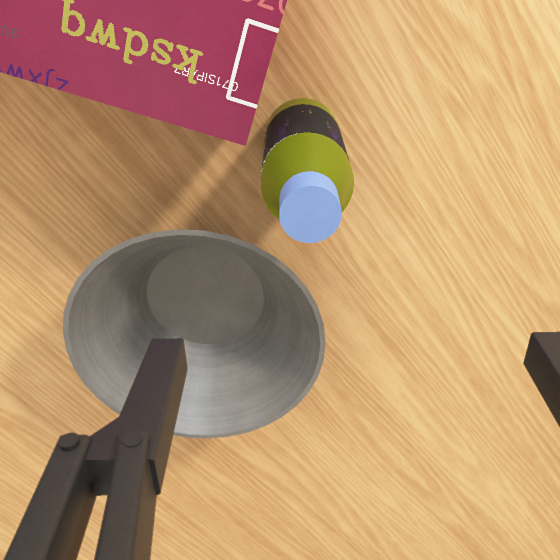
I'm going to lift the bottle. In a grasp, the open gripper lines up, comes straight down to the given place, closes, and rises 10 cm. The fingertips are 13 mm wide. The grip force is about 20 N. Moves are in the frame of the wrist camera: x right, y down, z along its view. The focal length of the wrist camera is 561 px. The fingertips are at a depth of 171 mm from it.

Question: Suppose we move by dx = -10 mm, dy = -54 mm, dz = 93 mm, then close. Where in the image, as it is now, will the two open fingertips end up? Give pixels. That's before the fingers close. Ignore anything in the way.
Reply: (197, 214) and (417, 209)

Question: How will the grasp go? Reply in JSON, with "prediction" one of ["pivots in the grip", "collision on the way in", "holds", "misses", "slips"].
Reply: {"prediction": "holds"}
